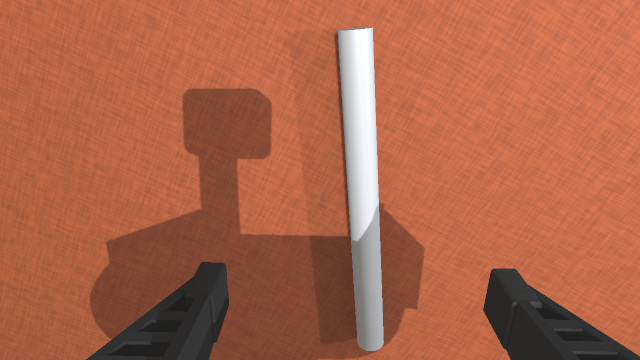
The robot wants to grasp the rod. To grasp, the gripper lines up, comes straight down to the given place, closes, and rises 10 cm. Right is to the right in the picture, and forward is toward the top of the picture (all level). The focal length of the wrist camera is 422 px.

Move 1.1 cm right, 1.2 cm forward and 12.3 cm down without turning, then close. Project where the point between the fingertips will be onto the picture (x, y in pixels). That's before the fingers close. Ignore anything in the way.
(362, 124)

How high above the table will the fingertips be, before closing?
0.8 cm

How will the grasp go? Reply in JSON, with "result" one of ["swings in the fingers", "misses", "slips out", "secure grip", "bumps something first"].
{"result": "secure grip"}

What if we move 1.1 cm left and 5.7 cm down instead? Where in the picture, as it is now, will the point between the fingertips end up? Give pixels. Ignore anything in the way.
(317, 196)

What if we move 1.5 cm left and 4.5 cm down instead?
(305, 210)

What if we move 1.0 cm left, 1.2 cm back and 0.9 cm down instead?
(317, 301)

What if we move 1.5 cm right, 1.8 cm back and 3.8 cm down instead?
(389, 264)

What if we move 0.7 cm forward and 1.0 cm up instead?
(361, 289)

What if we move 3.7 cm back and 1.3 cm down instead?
(351, 358)

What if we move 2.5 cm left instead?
(261, 286)
